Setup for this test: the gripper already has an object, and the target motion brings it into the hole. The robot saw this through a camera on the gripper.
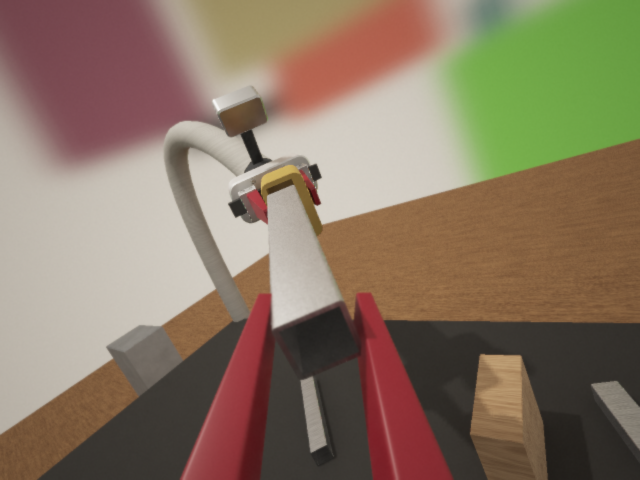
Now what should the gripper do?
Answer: Shift the object 1.7 mm toward the bottom of the picture. Then push it straight in.
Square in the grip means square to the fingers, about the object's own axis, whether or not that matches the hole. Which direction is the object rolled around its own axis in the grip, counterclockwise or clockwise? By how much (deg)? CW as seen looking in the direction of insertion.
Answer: 21 degrees counterclockwise
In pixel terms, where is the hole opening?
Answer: (284, 196)
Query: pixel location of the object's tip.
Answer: (286, 203)
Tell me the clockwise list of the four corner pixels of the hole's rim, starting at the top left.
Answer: (265, 189), (291, 178), (301, 203), (277, 213)
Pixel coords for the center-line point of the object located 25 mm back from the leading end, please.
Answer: (289, 215)
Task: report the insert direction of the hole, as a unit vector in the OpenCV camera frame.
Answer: [-0.17, -0.37, 0.92]
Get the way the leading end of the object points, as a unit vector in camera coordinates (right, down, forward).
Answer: [-0.16, -0.37, 0.92]
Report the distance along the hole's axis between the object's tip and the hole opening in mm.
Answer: Can't tell exactly when looking along the axis: probably 17 to 41 mm. A side view would help.
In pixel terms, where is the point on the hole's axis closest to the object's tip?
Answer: (286, 206)
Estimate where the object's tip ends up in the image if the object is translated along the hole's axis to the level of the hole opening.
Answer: (283, 194)
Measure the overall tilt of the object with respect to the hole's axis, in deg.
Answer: 0
